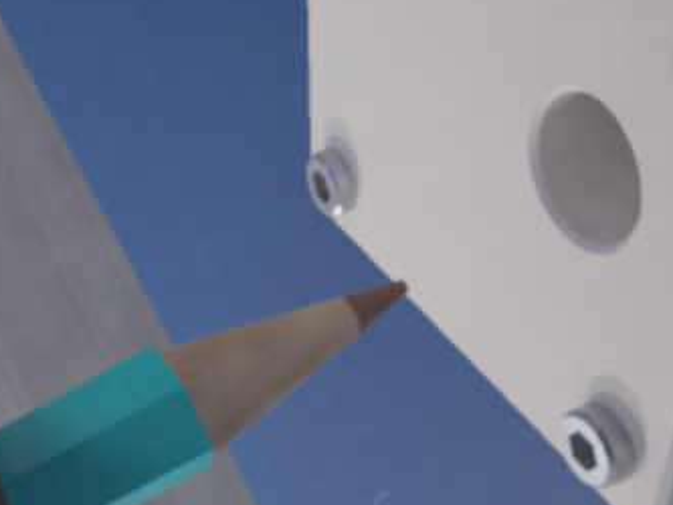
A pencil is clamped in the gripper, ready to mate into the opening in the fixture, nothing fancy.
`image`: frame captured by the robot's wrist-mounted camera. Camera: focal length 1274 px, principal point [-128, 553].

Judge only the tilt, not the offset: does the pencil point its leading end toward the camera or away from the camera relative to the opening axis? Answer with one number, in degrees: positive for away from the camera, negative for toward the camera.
-4
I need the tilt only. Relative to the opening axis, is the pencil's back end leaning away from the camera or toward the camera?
Away
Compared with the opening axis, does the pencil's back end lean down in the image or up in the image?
Down
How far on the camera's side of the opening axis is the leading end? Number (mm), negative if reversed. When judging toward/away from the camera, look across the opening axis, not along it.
-2
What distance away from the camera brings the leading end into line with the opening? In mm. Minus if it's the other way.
-2
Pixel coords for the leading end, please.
[404, 285]
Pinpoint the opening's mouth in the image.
[581, 172]
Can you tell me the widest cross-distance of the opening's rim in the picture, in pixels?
160 px
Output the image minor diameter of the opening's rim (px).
95 px
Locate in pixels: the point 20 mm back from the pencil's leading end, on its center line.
[116, 441]
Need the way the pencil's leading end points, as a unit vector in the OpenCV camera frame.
[0.87, -0.47, -0.11]
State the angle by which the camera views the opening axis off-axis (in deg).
59°
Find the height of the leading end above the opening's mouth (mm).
11 mm
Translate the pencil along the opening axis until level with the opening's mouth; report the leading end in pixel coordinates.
[578, 214]
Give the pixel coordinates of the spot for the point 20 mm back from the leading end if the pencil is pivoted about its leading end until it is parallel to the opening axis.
[105, 408]
